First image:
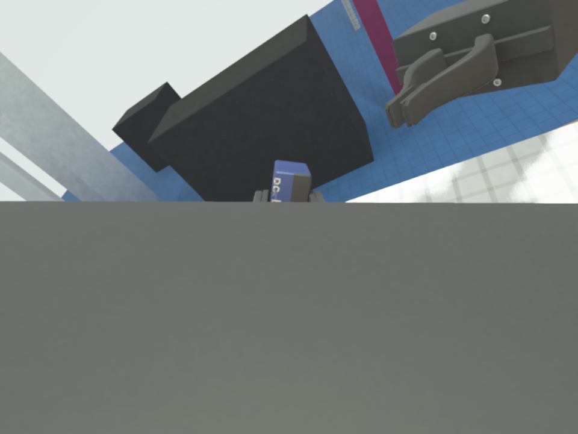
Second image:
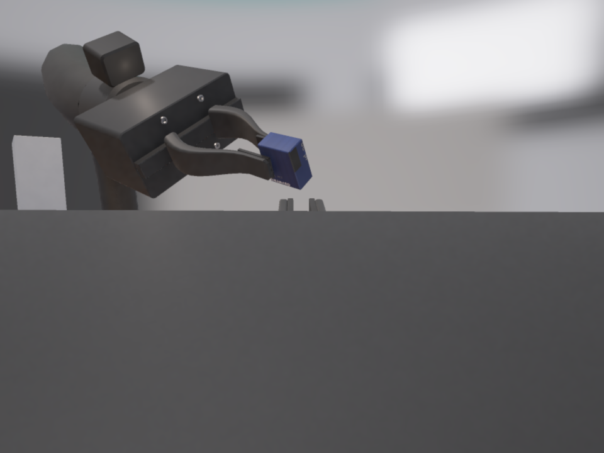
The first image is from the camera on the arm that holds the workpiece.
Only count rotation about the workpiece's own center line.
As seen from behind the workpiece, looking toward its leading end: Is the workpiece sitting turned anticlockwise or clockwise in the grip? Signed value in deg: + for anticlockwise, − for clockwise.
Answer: -7

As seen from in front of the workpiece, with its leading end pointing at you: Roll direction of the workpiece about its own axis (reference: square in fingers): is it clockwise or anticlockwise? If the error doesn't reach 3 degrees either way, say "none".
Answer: Anticlockwise

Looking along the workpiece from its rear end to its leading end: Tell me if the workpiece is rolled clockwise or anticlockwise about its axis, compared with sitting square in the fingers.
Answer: Clockwise

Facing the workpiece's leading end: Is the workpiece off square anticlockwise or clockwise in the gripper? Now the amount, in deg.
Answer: 7 degrees anticlockwise
